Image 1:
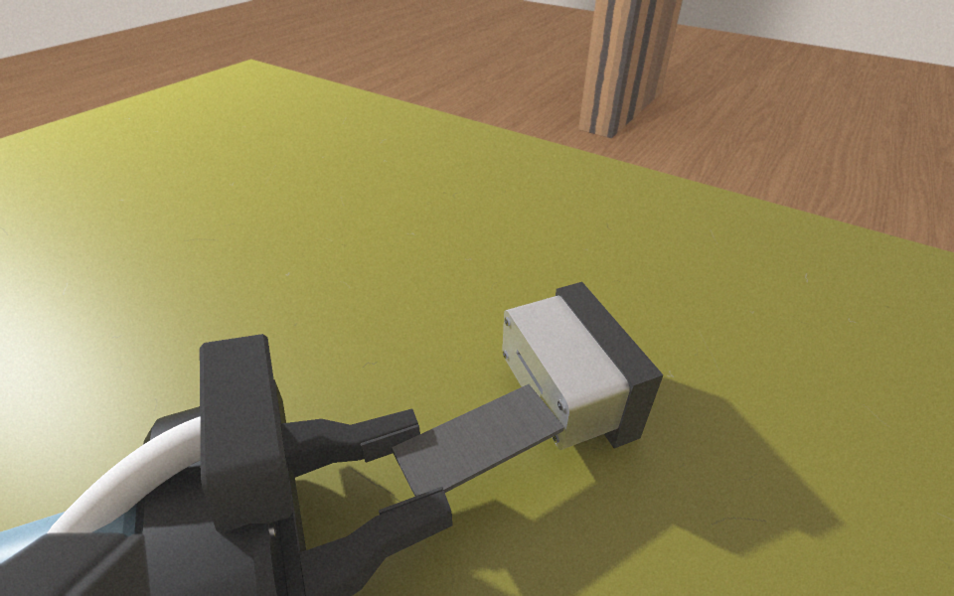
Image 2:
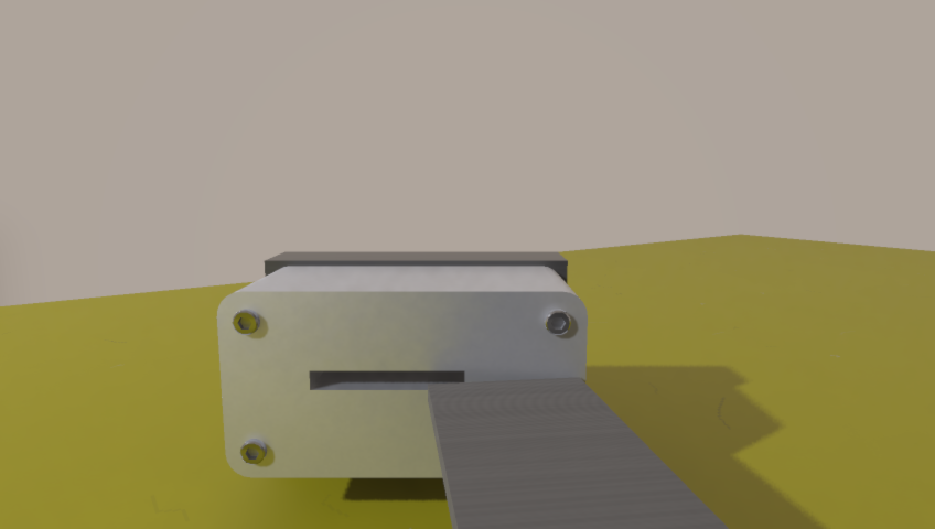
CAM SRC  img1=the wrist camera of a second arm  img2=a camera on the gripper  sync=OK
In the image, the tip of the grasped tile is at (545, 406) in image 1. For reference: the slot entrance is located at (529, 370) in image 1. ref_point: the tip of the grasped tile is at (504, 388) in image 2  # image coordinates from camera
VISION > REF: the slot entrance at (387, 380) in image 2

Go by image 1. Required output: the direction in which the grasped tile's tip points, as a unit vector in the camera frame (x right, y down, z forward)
[0.86, -0.32, 0.39]
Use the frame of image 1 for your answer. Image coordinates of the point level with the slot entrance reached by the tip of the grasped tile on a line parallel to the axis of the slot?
(549, 405)
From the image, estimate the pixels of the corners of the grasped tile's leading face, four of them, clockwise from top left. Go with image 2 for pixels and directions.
(427, 383), (579, 376), (578, 392), (427, 400)
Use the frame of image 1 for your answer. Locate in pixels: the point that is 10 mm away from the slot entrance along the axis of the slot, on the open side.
(510, 376)
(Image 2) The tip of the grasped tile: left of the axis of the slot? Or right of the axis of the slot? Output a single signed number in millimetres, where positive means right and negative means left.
21.4
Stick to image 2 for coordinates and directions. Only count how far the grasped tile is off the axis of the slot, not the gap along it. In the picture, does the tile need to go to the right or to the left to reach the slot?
It needs to go to the left.
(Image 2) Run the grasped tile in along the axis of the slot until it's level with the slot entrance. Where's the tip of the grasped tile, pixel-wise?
(503, 384)
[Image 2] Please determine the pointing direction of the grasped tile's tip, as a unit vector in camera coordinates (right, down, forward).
[-0.13, -0.14, 0.98]
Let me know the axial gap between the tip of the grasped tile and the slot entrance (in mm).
2.0 mm
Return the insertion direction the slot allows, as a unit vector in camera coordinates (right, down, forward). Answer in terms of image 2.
[0.00, -0.15, 0.99]
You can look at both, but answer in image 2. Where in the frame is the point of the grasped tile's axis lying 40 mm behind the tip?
(571, 505)
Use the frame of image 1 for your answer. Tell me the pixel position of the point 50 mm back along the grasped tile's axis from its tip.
(448, 454)
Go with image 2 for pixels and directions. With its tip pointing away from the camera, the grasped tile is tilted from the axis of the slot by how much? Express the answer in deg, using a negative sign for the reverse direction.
1
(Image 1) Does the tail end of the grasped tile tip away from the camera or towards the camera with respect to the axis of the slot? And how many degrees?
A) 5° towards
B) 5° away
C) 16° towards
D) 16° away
A
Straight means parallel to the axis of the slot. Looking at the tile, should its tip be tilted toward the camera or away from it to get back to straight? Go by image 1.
toward
